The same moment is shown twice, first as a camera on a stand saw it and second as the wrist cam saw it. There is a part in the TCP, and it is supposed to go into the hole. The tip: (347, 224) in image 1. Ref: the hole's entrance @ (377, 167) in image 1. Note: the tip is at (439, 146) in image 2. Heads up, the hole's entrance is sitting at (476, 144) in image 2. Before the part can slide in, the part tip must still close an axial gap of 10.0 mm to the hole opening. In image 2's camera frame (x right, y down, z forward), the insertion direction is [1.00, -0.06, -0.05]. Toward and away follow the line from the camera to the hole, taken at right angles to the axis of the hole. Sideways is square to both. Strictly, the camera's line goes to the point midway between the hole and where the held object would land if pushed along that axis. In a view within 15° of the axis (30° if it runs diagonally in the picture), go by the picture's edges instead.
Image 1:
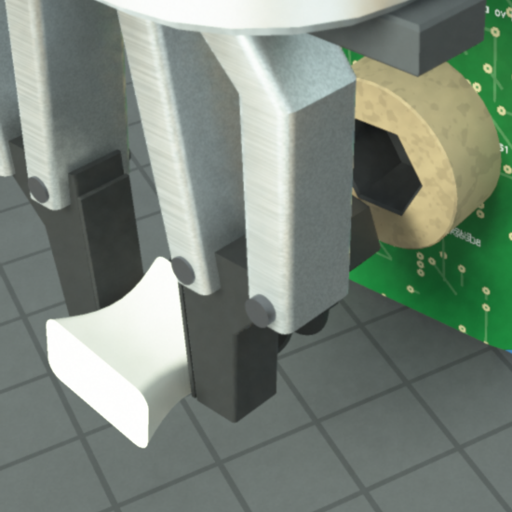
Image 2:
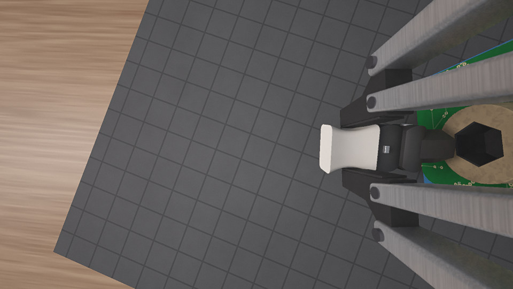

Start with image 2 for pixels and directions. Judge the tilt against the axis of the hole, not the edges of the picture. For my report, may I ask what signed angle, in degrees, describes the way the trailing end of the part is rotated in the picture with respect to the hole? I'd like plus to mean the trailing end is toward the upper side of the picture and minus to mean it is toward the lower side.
+2.2°
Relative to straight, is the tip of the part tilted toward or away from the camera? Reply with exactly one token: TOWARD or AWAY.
AWAY
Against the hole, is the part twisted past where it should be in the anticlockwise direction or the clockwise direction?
clockwise
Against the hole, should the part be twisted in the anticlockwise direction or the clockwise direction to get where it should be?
anticlockwise
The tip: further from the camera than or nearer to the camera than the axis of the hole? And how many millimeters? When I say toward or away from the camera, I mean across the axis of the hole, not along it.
Further, 7.4 mm
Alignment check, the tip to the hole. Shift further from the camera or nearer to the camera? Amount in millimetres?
Nearer, 7.4 mm
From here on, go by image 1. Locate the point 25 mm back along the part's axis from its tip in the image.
(254, 283)
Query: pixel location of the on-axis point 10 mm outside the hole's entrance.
(344, 192)
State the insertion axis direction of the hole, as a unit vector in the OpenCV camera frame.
[0.58, -0.54, 0.61]
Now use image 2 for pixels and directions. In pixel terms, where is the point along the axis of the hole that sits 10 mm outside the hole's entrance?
(454, 145)
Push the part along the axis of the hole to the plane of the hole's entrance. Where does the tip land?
(459, 144)
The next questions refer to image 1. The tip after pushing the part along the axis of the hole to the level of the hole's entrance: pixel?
(379, 198)
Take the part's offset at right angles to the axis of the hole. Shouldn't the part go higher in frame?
Yes
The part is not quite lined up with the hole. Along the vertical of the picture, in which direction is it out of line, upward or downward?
Downward
